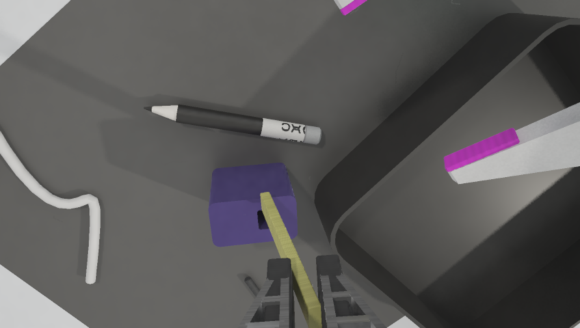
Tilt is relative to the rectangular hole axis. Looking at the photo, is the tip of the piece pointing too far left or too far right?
It's pointing too far left.
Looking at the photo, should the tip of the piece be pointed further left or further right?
It should be pointed further right.
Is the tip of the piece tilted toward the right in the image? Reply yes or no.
no
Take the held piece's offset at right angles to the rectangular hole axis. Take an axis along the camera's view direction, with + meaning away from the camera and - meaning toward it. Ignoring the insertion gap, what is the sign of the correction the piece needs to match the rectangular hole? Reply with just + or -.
+
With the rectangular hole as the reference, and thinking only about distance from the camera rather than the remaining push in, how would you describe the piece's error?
Closer to the camera than the target
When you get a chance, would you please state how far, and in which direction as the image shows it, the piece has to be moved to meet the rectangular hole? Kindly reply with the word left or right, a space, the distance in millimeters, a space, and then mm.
left 2 mm
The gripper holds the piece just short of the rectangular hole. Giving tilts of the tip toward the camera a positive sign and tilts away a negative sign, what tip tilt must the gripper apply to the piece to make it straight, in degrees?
-4°
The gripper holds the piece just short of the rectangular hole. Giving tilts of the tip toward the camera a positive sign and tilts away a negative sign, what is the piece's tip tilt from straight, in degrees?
+4°
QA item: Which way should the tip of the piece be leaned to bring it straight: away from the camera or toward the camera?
The tip should be leaned 4° away from the camera.
